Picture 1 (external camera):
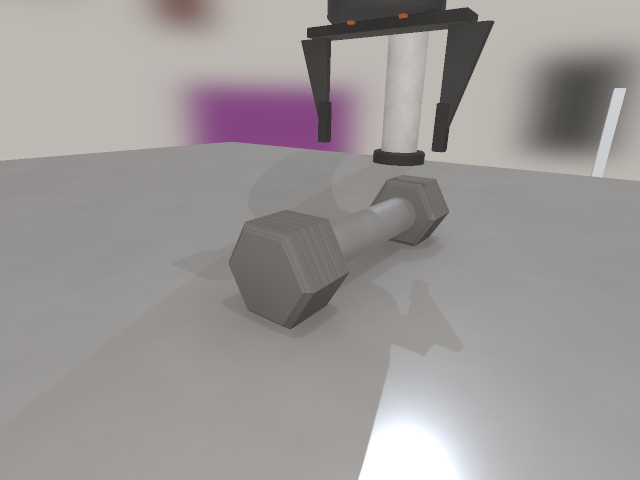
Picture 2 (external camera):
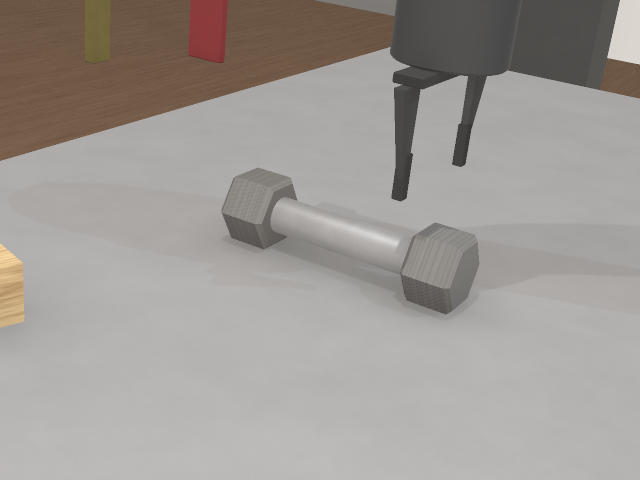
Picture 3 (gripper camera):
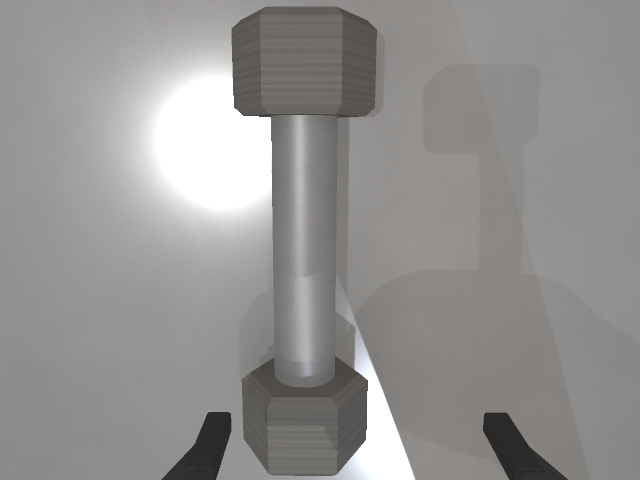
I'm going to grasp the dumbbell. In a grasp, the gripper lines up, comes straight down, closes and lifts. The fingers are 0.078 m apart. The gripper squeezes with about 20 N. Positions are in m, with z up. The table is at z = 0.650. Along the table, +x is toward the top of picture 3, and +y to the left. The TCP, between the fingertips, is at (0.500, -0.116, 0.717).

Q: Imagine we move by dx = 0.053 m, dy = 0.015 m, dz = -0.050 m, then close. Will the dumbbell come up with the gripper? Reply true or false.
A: true

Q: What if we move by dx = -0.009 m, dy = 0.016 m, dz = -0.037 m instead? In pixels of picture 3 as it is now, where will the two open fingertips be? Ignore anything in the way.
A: (208, 388) and (410, 389)

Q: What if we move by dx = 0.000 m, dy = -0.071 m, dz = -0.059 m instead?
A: (424, 345) and (609, 345)
